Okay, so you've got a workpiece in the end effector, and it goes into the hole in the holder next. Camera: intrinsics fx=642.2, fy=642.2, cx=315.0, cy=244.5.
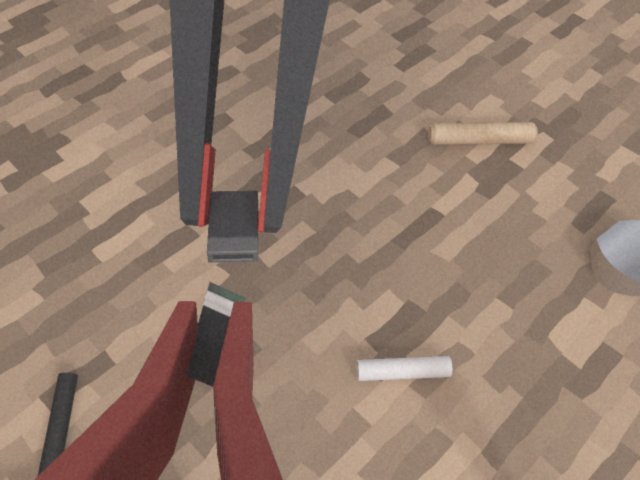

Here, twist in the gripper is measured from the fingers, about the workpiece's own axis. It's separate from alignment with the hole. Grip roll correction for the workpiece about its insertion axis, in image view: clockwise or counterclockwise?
counterclockwise

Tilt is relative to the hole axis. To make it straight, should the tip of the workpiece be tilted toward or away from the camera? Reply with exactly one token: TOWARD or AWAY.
TOWARD

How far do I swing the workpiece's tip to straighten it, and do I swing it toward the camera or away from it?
21°, toward the camera

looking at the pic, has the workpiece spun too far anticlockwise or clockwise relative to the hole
clockwise

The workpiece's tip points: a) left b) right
b

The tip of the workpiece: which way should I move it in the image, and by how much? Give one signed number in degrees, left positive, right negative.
6°

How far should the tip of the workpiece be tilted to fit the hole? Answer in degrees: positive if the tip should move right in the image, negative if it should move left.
-6°

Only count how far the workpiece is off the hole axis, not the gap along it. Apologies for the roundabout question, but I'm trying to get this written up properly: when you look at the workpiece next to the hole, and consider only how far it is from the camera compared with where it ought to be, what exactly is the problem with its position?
It's too close to the camera

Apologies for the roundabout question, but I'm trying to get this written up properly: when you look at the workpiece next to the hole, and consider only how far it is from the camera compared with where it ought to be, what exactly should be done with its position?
Move it farther from the camera

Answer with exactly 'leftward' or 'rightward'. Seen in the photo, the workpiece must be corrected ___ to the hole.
rightward

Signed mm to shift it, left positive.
-1 mm
